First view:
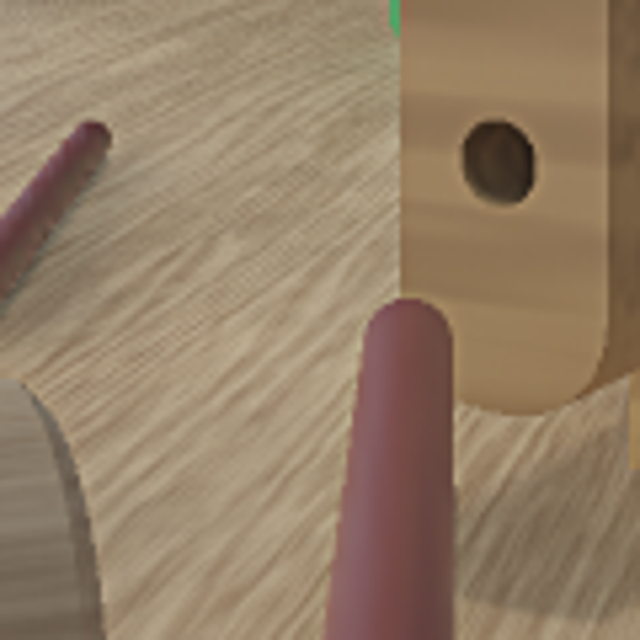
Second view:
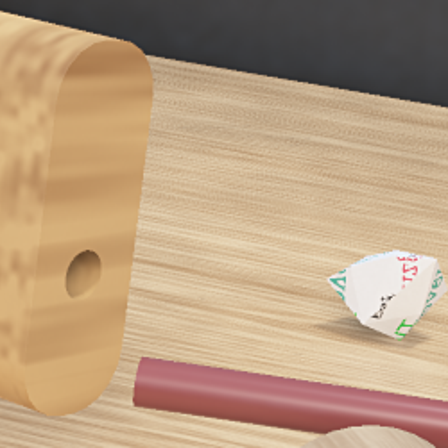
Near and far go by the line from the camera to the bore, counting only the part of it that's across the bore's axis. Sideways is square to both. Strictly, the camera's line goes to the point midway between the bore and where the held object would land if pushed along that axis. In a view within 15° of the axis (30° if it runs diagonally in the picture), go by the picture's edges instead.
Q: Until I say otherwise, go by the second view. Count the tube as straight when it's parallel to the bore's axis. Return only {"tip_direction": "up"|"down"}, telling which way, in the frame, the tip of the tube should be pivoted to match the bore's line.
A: {"tip_direction": "up"}
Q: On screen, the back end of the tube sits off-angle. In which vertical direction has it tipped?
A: Up
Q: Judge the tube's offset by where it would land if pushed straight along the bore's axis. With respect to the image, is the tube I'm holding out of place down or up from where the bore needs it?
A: down
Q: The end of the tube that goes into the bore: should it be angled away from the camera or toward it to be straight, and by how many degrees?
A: Away from the camera, 29.8°
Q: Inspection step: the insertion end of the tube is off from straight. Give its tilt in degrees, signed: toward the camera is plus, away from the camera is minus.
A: 29.8°
